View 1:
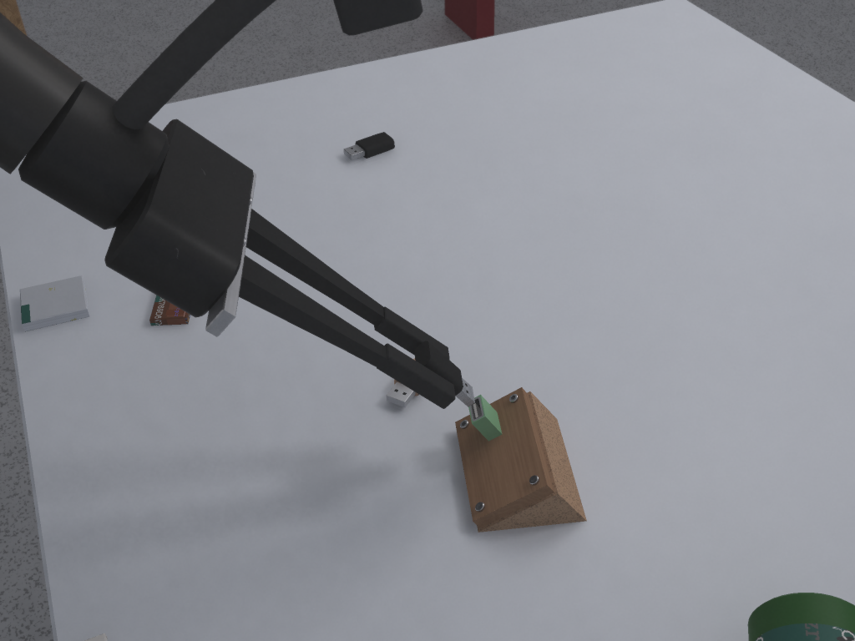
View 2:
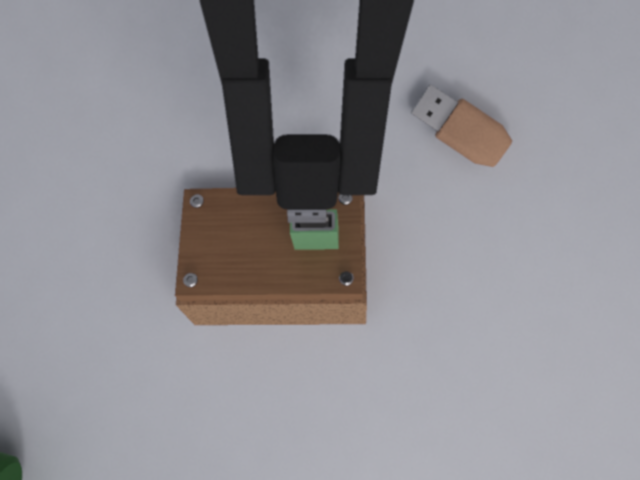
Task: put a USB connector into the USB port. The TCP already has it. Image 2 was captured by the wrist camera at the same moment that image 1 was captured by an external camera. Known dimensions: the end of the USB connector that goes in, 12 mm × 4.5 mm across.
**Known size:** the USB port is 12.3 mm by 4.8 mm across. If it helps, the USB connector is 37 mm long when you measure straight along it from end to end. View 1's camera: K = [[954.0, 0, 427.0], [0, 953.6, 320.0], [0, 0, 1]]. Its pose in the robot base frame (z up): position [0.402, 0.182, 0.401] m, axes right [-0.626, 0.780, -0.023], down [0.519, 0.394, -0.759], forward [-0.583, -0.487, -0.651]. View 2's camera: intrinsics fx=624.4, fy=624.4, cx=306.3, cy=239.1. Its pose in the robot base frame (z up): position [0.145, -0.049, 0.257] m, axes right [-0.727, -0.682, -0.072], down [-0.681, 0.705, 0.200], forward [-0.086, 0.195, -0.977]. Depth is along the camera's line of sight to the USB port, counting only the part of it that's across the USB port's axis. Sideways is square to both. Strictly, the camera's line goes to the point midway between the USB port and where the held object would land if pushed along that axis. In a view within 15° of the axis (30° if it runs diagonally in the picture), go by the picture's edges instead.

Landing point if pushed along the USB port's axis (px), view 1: (481, 408)
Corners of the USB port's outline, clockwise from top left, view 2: (295, 214), (332, 214), (332, 227), (294, 228)
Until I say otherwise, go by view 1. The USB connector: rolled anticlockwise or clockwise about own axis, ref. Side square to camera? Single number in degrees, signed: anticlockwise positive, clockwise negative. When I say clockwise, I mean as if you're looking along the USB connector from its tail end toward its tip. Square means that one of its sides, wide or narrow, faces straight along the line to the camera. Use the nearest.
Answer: -25
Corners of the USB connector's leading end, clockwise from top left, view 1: (465, 391), (472, 386), (475, 402), (468, 407)
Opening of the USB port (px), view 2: (313, 221)
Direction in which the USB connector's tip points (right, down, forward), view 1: [0.64, 0.59, 0.49]
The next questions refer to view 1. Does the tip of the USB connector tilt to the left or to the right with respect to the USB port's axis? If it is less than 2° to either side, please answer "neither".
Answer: Right
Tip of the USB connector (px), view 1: (470, 397)
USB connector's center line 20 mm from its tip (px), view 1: (444, 374)
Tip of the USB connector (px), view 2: (306, 216)
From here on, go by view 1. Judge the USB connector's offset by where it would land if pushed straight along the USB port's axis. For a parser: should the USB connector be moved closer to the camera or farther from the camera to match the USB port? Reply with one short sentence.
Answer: It should be moved farther from the camera.
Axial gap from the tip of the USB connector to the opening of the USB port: 10 mm
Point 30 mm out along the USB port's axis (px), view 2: (306, 182)
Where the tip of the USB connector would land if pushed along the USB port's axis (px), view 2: (309, 228)
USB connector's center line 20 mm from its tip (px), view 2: (306, 182)
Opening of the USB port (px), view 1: (476, 408)
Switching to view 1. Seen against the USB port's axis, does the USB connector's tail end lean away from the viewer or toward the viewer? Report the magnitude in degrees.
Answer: 7° away
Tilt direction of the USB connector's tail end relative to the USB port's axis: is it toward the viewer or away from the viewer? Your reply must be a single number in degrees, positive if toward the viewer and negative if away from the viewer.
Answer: -7
